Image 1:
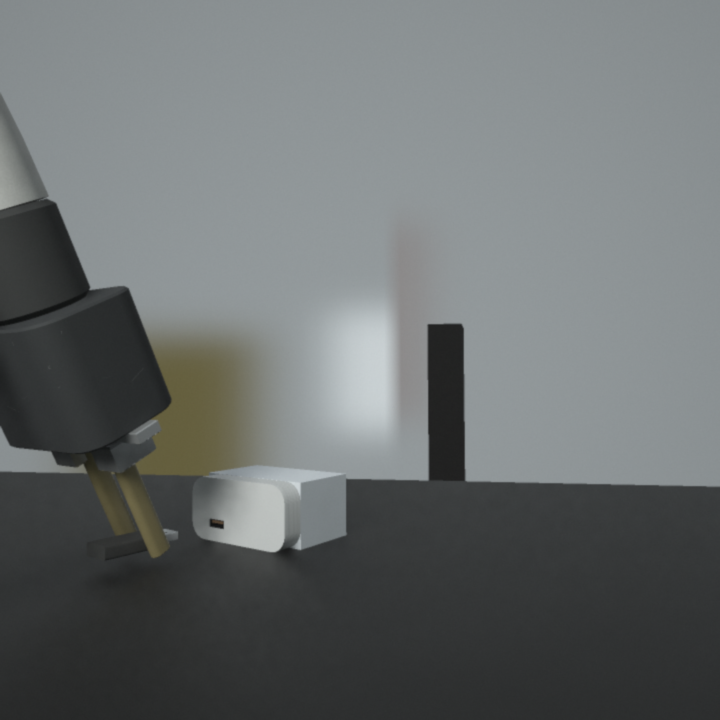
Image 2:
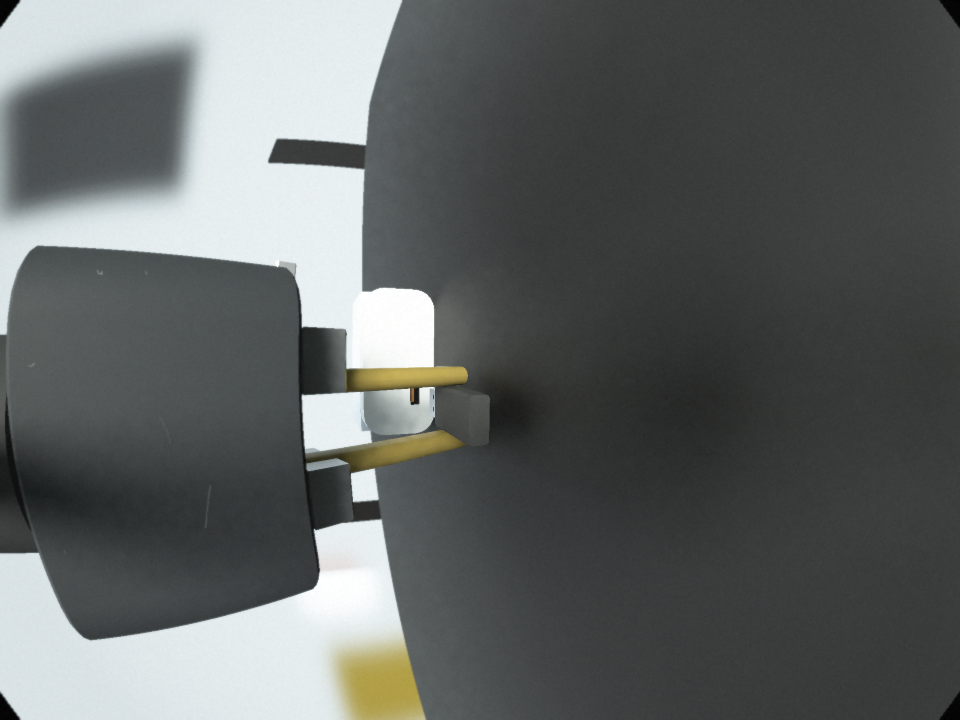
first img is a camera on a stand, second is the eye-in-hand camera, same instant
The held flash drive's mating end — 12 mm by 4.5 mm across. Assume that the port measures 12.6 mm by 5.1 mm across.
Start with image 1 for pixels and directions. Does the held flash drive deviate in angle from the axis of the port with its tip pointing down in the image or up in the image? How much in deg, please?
Down, 1 degree
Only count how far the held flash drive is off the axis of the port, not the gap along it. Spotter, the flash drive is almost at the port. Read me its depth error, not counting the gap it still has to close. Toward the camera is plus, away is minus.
-1 mm
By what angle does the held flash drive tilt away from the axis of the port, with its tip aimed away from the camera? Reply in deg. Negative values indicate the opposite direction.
-2
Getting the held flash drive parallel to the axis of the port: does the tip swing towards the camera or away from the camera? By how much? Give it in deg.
Away, 2 degrees
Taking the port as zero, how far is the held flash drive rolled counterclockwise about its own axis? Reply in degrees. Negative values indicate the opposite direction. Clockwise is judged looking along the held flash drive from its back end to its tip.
0
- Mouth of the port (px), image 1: (216, 523)
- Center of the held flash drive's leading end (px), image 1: (171, 534)
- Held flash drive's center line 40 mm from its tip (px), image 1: (107, 548)
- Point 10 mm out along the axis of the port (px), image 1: (204, 526)
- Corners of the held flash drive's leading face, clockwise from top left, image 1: (164, 528), (178, 531), (178, 539), (164, 536)
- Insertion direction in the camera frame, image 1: [0.58, 0.02, 0.81]
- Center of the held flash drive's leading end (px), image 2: (434, 401)
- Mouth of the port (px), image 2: (414, 392)
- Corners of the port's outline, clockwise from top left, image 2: (410, 380), (419, 380), (419, 404), (410, 404)
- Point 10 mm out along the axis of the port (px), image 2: (420, 394)
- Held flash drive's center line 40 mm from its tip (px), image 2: (471, 417)
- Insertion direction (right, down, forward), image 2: [-0.43, 0.00, 0.90]
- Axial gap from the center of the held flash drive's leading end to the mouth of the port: 33 mm
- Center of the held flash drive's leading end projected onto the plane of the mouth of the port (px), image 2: (414, 394)
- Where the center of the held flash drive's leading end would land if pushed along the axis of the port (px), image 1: (215, 523)
